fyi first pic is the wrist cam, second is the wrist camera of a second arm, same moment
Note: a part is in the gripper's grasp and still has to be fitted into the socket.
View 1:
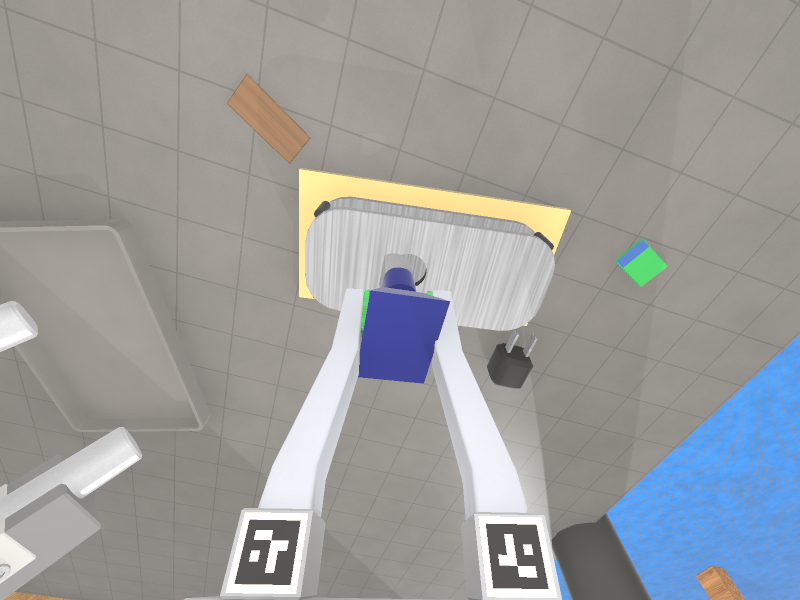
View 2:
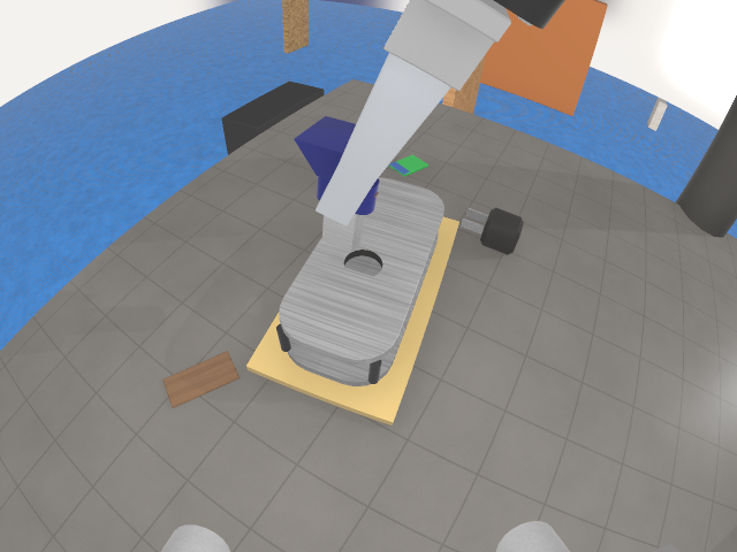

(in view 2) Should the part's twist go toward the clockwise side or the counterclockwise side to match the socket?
counterclockwise

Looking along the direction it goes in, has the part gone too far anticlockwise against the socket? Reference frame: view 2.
No

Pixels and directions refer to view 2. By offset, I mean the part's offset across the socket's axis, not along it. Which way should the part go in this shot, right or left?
It should go right.

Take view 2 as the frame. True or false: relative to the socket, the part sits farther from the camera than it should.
False

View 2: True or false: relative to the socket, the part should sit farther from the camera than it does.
True
